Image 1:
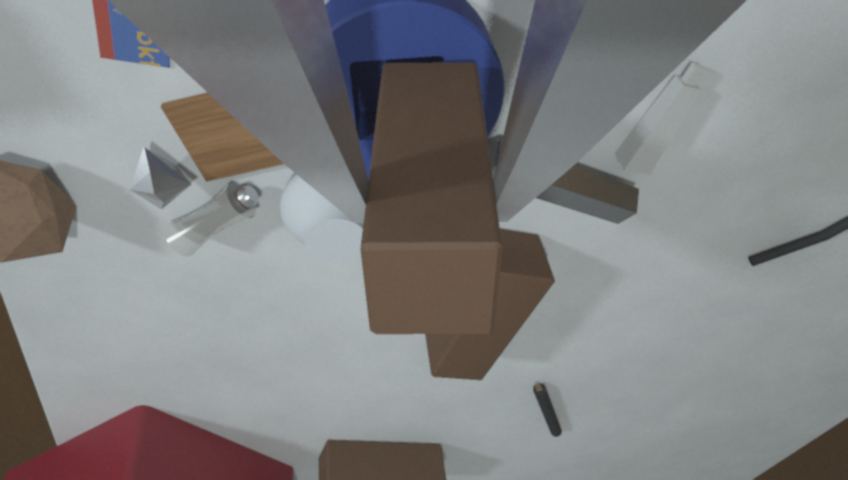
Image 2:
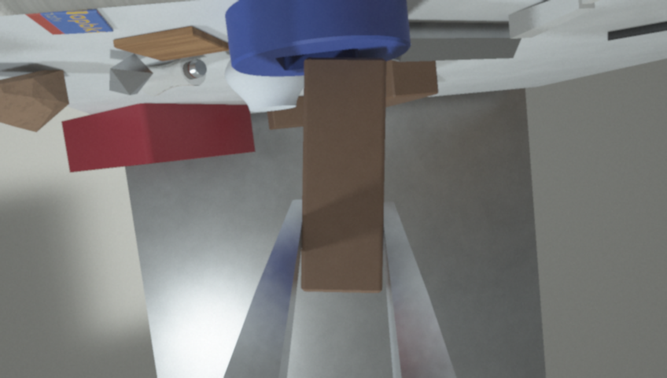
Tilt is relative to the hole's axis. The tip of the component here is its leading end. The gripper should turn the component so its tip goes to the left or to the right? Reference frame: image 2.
So the tip goes to the left.
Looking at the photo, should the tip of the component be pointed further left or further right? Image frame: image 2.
It should be pointed further left.
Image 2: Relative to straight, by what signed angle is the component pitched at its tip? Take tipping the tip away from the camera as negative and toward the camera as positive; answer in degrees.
-4°
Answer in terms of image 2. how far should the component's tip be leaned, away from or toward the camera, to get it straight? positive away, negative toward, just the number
-4°
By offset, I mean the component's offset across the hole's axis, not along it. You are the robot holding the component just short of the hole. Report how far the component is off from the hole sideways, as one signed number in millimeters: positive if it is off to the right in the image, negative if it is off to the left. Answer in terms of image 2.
+10.5 mm
